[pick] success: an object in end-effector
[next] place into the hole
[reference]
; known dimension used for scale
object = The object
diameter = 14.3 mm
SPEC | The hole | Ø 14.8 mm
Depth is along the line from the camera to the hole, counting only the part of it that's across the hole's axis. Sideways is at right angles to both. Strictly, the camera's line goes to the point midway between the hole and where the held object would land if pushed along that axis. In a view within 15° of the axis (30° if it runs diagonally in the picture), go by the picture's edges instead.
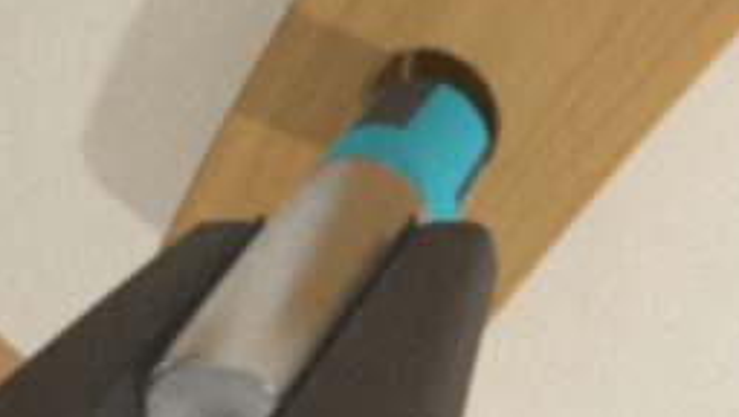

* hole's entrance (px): x=428, y=116
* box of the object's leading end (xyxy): [365, 77, 488, 200]
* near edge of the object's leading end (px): x=464, y=96
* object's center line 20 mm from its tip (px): x=359, y=233
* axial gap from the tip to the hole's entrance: 1.6 mm
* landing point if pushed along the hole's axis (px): x=430, y=134
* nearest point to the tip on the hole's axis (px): x=423, y=122
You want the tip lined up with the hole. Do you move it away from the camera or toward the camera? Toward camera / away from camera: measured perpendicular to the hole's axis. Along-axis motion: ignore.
toward
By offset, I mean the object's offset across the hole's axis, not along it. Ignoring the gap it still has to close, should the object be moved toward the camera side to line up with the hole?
Yes
